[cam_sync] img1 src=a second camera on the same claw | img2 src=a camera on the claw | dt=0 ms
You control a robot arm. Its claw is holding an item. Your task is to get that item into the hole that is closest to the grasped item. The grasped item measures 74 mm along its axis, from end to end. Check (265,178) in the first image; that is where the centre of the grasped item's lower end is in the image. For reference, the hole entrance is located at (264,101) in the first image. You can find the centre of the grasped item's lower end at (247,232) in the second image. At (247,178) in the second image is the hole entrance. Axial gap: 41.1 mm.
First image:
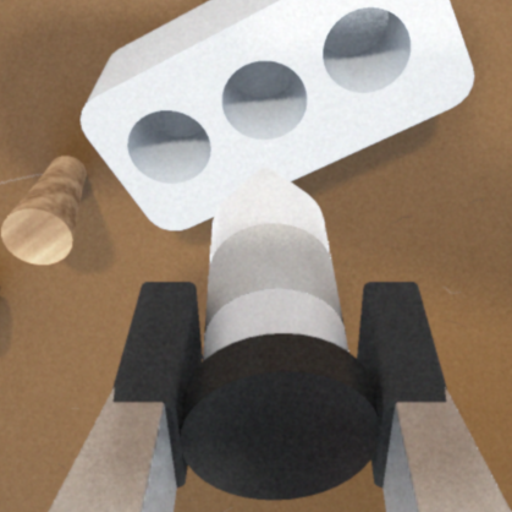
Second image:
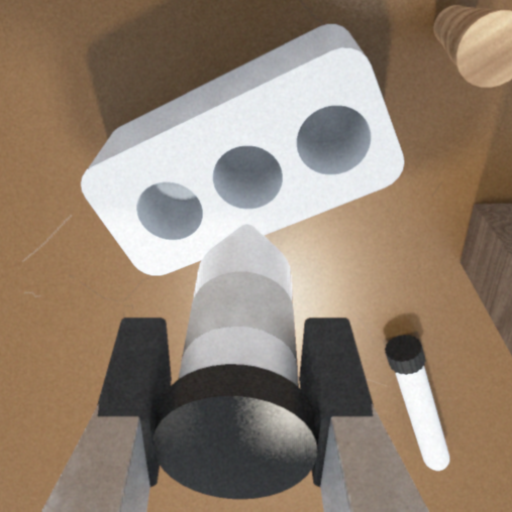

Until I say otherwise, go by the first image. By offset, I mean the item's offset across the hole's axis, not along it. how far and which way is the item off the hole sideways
1.1 mm left
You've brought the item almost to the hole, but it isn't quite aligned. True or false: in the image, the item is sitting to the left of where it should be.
True
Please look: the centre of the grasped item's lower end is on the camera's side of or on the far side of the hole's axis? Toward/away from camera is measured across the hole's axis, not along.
far side
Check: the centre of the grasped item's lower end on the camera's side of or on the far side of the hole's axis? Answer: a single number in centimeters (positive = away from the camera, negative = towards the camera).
0.20
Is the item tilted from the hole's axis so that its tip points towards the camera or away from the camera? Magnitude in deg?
0°
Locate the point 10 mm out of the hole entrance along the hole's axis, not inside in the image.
(265,116)
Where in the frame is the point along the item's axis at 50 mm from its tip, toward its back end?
(274,323)
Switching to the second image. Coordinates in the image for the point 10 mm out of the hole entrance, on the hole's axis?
(246,190)
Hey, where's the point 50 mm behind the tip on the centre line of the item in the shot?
(240,353)
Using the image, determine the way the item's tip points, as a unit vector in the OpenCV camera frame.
[0.05, -0.54, 0.84]
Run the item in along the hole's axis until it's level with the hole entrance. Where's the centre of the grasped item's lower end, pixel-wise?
(250,173)
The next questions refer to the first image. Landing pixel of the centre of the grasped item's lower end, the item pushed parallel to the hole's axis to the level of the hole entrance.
(261,107)
